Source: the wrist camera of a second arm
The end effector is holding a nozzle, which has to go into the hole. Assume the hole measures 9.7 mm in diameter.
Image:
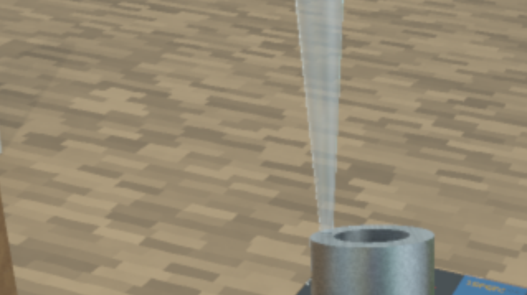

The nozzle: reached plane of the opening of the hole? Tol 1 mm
yes
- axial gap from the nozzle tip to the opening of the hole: 0 mm
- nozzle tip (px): (326, 233)
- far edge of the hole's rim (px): (371, 228)
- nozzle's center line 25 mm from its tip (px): (320, 29)
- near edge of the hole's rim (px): (373, 242)
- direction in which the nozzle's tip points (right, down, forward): [0.02, 0.98, 0.21]
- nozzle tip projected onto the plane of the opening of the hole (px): (326, 236)
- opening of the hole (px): (372, 235)
